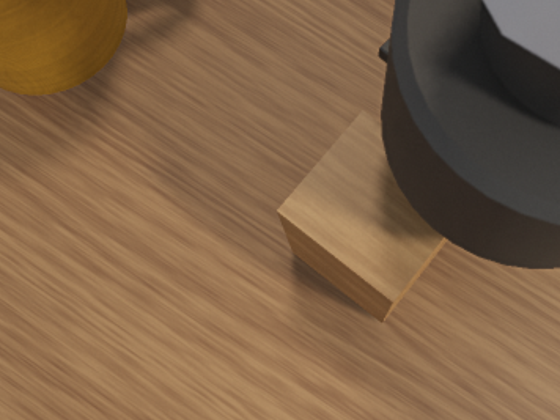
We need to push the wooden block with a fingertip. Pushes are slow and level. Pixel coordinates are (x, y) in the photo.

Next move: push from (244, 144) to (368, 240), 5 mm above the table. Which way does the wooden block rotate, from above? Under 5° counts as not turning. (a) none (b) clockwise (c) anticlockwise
a
